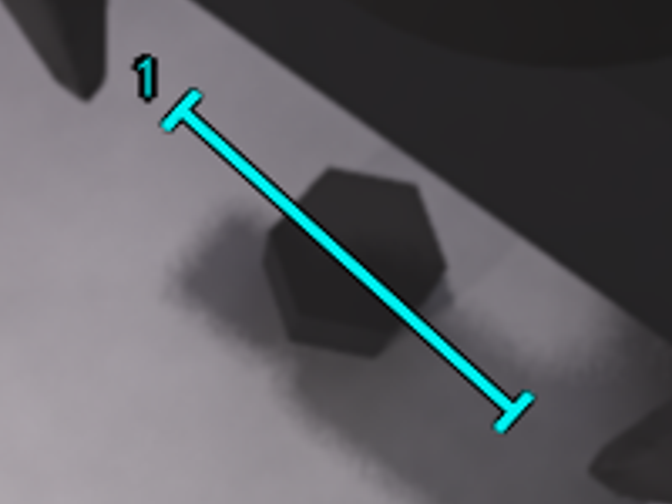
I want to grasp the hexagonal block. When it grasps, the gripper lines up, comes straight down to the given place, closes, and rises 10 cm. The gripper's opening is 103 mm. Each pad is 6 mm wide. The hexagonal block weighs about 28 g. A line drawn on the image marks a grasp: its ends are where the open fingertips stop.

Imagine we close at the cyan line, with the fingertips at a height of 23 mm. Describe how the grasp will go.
It's held firmly, and lifts cleanly.
